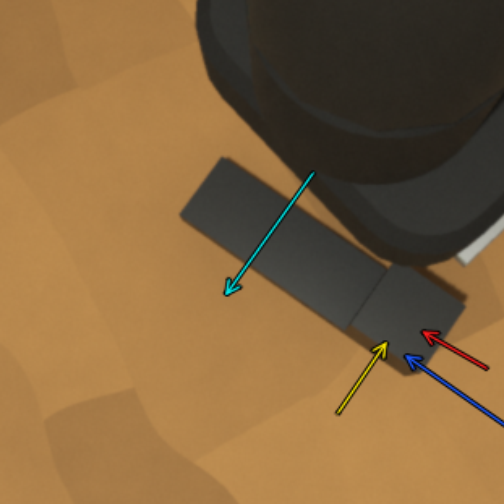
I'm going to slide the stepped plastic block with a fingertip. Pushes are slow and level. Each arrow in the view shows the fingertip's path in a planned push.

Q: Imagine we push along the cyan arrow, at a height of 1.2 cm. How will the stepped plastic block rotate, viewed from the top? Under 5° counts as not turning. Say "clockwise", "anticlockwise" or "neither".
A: anticlockwise
